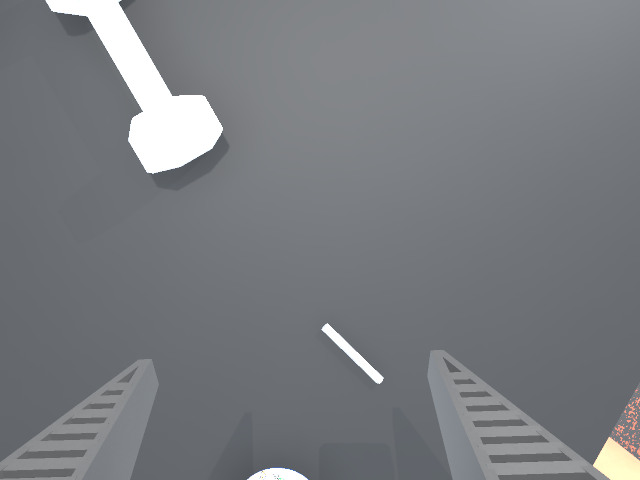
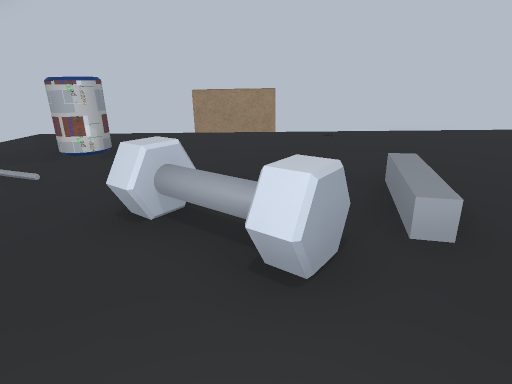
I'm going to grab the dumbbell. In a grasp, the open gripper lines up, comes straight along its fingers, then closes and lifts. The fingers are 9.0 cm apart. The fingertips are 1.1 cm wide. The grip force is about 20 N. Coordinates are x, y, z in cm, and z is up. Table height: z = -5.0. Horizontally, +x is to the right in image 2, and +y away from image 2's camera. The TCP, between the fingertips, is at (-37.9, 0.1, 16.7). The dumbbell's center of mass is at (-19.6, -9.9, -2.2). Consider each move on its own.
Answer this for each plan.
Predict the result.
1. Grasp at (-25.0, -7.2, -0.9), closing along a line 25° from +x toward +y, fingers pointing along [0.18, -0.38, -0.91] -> It slips out of the fingers as they lift.
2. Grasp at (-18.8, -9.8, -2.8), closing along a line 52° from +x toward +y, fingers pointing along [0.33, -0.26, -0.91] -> It's held firmly, and lifts cleanly.
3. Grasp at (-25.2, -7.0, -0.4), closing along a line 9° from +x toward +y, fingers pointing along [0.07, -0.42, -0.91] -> It slips out of the fingers as they lift.
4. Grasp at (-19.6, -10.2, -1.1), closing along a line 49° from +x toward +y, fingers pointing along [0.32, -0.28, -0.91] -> It slips out of the fingers as they lift.
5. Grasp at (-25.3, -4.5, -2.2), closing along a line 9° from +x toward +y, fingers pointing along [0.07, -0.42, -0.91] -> It slips out of the fingers as they lift.
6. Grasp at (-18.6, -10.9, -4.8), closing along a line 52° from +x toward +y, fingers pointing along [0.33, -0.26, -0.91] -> A finger hits the table on the way in.
